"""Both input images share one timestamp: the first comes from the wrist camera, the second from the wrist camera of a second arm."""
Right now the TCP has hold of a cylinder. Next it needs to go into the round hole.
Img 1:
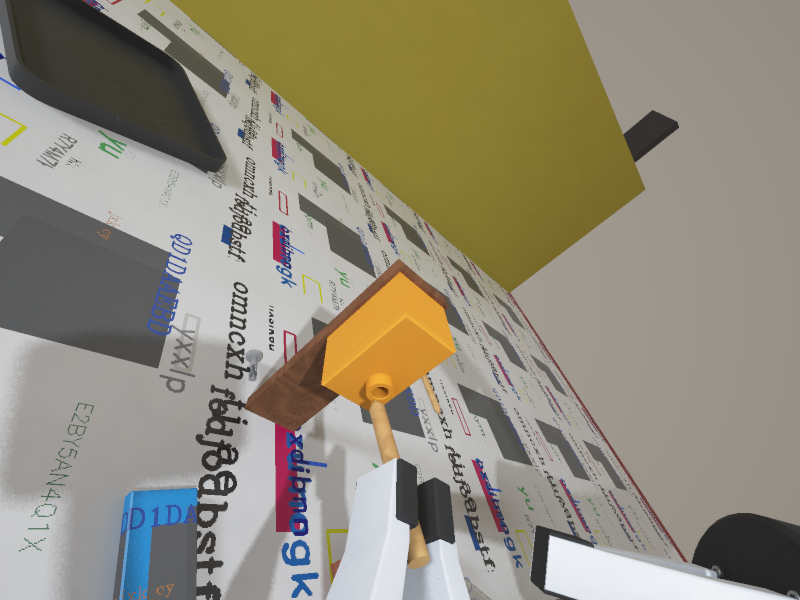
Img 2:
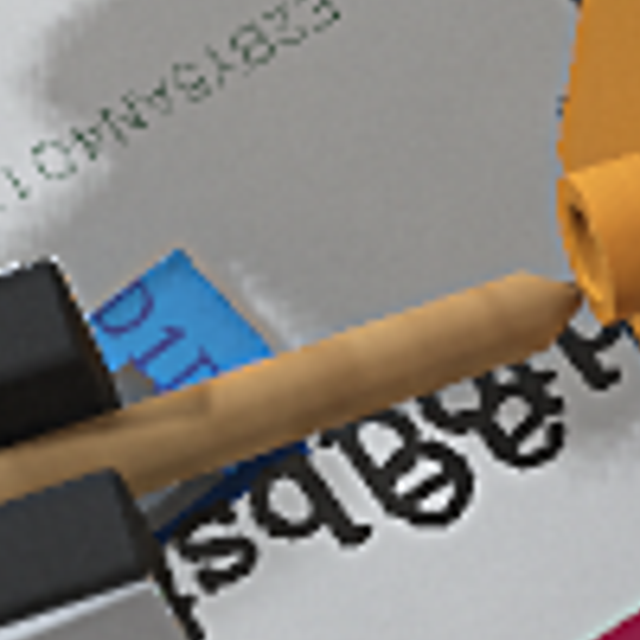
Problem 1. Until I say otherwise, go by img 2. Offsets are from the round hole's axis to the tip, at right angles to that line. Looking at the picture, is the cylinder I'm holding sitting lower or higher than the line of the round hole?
lower

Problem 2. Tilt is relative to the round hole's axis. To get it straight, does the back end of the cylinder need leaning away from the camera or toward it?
Away from the camera

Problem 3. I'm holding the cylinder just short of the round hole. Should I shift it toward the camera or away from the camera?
I should shift it toward the camera.
